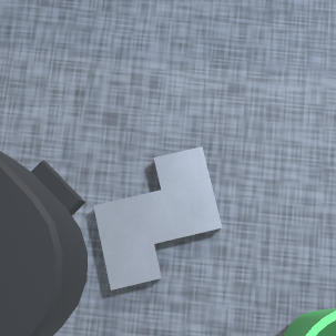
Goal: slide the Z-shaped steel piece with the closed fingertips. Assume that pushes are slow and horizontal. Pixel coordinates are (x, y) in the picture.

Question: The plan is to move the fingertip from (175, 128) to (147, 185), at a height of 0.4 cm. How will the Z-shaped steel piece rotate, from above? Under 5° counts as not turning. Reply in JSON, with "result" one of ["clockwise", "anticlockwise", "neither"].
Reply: {"result": "anticlockwise"}
